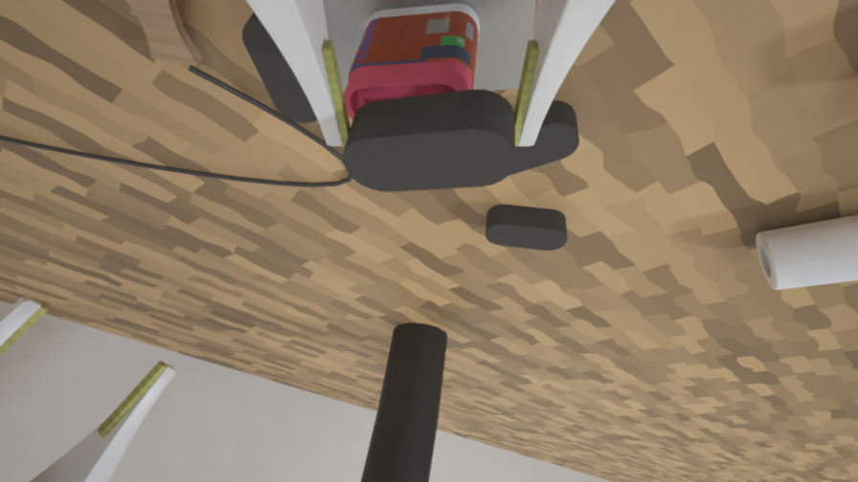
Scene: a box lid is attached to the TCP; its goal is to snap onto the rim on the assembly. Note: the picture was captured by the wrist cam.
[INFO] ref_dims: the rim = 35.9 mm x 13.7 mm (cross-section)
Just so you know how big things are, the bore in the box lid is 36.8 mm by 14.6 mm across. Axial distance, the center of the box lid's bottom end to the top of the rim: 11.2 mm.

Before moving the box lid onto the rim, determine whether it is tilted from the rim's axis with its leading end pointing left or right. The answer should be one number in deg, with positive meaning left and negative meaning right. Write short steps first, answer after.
Leading end at (432, 125)
10 mm back along its center line: (427, 154)
If it were straight, that would be at (427, 152)
The difference has a component of 0.7 px right
At about 4.14 px/mm, that's 0.7 / 4.14 = 0.2 mm
Its tail end leans asin(0.2 / 10) = 1° that way, so its leading end points left
=> +1
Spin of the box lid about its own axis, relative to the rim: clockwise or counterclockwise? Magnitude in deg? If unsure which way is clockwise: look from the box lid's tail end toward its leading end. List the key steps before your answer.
Across its leading end, its midline runs from (357, 132) to (514, 117)
Matched to the rim, that would run from (355, 128) to (514, 121)
So it's rolled about 4° counterclockwise
=> 4° counterclockwise
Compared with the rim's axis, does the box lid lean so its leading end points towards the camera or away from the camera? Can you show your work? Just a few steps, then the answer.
If it were straight, the box lid would be seen about 41° from end-on
It's seen about 43° from end-on
Its tail end leans 43 - 41 = 2° away from the camera, so its leading end points towards the camera
=> Towards
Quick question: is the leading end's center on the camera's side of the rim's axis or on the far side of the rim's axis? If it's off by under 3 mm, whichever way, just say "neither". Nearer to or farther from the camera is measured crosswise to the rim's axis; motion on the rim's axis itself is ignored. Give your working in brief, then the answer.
Leading end at (432, 125), rim at (404, 104)
Gap along the axis ≈ 11.2 mm
Pushed straight on, it lands at (436, 97)
Its miss has a component of 14.3 px towards the camera
Scale that way ≈ 3.01 px/mm
Offset = 14.3 / 3.01 = 4.8 mm
=> Camera's side
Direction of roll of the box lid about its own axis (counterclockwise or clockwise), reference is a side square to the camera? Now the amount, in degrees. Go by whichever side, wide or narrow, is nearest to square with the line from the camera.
19° counterclockwise
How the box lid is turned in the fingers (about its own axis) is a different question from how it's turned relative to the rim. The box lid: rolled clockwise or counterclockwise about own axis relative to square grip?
Counterclockwise
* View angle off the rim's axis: 39°
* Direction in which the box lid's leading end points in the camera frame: [0.11, -0.85, 0.52]
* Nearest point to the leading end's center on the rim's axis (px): (398, 132)
